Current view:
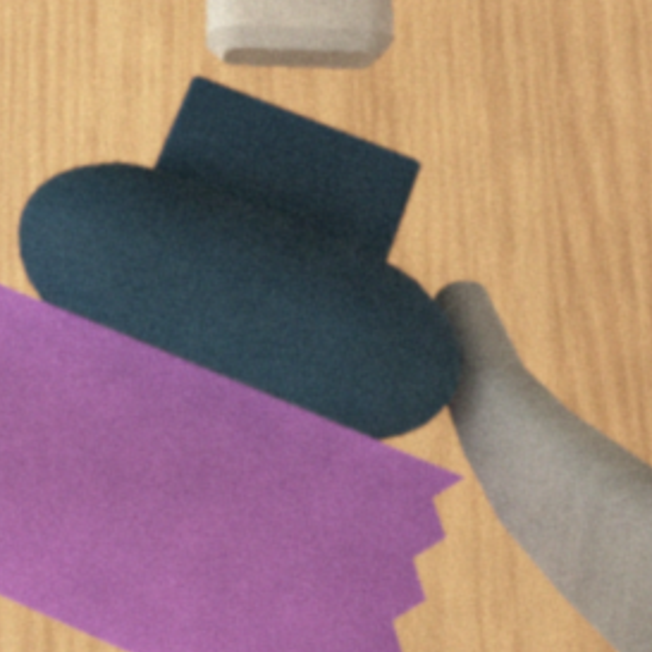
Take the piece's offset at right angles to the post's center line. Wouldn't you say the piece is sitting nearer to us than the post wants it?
Yes

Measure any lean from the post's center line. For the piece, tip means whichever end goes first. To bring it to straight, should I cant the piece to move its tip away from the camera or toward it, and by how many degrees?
Tip toward the camera, 4°

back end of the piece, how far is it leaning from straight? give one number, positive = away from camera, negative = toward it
-4°

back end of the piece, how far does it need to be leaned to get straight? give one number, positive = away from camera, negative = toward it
+4°

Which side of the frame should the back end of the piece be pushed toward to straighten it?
Right

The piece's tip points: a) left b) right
b

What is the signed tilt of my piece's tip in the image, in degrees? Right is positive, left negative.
21°
